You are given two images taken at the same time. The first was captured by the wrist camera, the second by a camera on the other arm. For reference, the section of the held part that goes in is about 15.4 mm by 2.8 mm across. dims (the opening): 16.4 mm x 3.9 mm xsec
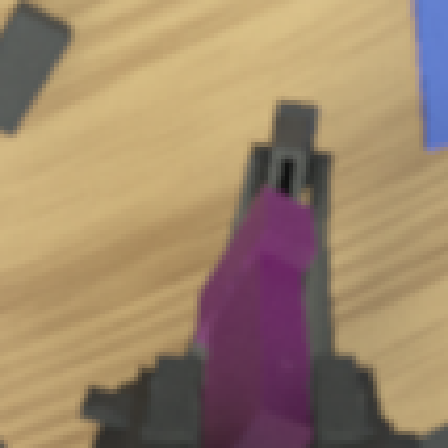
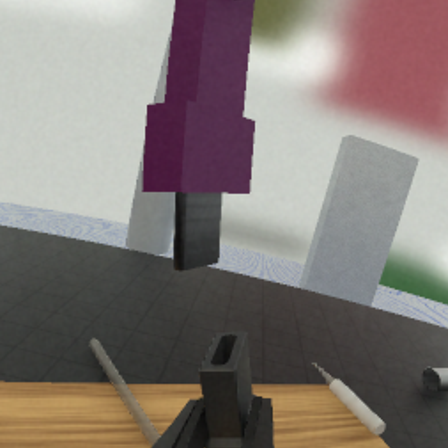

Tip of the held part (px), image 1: [253, 214]
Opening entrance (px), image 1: [284, 188]
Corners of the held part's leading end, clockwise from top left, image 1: [264, 184], [276, 189], [242, 243], [231, 238]
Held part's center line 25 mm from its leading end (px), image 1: [254, 273]
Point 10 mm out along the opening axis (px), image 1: [280, 210]
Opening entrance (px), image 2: [224, 348]
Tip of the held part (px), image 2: [197, 265]
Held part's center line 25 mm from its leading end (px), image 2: [202, 151]
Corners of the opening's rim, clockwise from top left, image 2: [222, 335], [237, 334], [227, 364], [209, 365]
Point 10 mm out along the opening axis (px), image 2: [220, 307]
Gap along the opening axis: 18.6 mm
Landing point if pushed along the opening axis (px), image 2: [206, 343]
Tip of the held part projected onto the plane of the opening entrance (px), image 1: [263, 171]

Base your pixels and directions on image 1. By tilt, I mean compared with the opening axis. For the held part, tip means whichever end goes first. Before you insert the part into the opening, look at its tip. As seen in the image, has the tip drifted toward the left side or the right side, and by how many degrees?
The left side, 6 degrees

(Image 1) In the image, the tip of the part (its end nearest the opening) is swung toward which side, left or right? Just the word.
left

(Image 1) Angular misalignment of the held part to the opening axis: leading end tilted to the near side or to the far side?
Far side

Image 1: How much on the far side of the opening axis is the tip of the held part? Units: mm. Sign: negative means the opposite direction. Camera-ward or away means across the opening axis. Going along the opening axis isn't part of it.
-3.1

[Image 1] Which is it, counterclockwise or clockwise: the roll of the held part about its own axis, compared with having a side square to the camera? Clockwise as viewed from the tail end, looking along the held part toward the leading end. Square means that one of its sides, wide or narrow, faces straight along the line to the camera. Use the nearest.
Clockwise

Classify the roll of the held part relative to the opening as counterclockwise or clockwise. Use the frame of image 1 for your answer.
Clockwise

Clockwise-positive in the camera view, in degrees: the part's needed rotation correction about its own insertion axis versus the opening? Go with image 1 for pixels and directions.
-22°
